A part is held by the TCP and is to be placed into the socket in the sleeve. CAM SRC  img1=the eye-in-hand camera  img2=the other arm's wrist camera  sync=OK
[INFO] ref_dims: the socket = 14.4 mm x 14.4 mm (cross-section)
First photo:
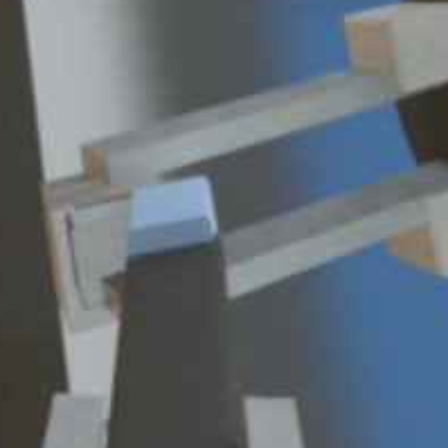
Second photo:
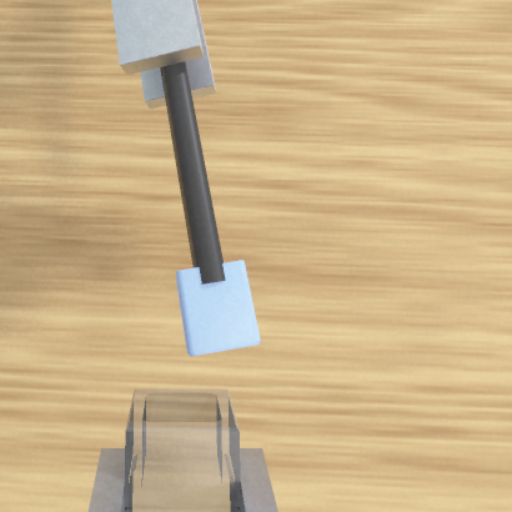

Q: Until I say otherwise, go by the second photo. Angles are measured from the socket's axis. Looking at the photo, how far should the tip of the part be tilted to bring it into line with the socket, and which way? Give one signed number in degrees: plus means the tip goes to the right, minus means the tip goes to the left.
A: -9.6°

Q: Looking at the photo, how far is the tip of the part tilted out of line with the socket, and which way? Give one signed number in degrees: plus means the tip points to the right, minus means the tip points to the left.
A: 9.6°

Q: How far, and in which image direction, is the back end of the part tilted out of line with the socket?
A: 9.6° to the left

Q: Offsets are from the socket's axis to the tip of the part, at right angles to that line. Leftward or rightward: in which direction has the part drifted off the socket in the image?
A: Rightward

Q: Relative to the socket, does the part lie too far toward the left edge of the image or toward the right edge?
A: It lies too far toward the right edge.

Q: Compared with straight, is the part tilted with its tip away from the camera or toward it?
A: It's tilted with its tip toward the camera.

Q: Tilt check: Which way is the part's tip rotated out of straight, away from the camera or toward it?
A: The tip is rotated 14.2° toward the camera.

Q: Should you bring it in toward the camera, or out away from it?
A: Out away from it
